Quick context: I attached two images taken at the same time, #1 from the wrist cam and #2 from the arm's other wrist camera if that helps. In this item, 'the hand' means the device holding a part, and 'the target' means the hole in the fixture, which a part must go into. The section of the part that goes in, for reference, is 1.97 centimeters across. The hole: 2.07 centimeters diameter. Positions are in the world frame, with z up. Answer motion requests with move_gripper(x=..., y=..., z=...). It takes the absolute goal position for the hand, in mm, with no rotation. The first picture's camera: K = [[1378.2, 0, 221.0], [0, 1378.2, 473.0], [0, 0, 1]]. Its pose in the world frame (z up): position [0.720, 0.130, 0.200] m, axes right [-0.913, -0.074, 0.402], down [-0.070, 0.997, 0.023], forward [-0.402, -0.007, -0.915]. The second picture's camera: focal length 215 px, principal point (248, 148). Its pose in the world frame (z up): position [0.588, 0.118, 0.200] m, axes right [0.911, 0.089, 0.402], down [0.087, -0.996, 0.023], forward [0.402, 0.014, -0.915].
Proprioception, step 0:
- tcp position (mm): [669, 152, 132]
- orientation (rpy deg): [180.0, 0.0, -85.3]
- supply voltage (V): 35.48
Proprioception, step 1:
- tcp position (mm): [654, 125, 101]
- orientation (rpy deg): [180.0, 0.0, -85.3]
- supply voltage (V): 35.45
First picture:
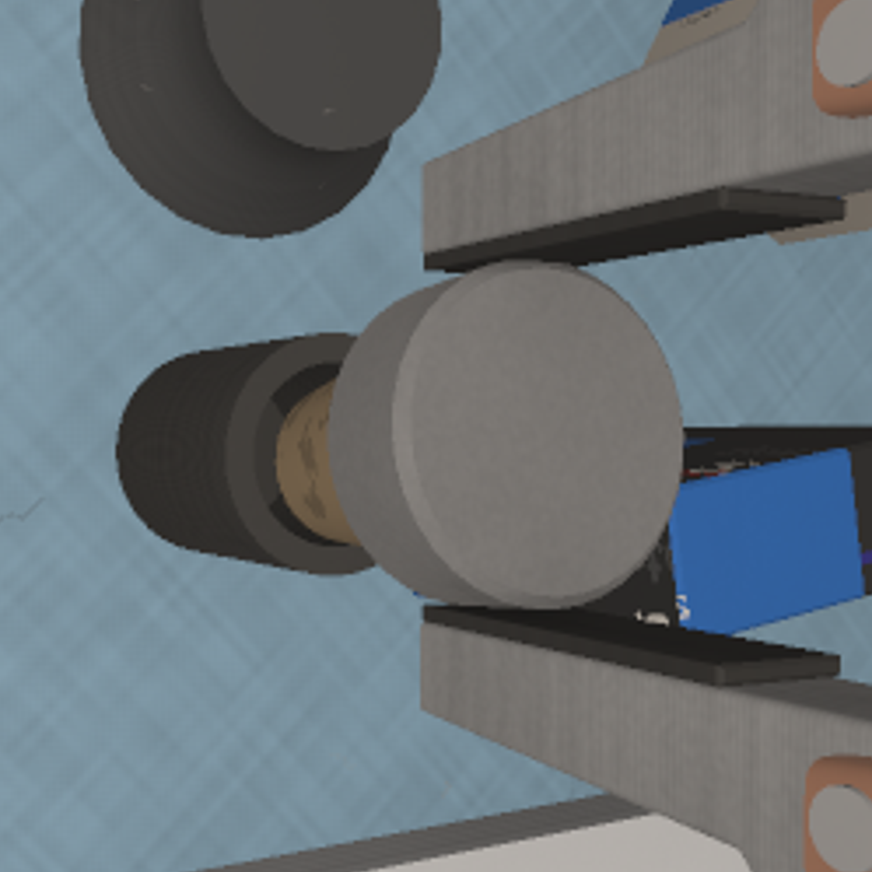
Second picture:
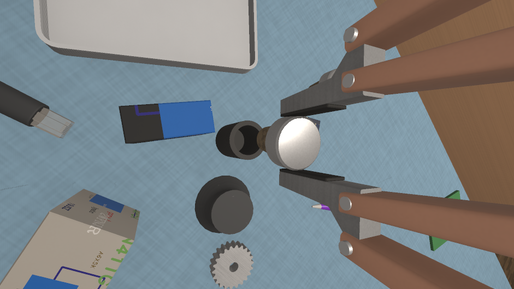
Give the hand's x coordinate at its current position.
654 mm
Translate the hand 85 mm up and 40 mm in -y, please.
move_gripper(x=654, y=85, z=186)
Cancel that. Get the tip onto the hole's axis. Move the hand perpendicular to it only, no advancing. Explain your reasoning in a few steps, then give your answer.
Now at [654, 125, 101]
Move by [-7, -1, 0]
x: 654 - 7 = 647
y: 125 - 1 = 124
z: 101 + 0 = 101
Answer: move_gripper(x=647, y=124, z=101)
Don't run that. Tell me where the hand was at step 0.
[669, 152, 132]
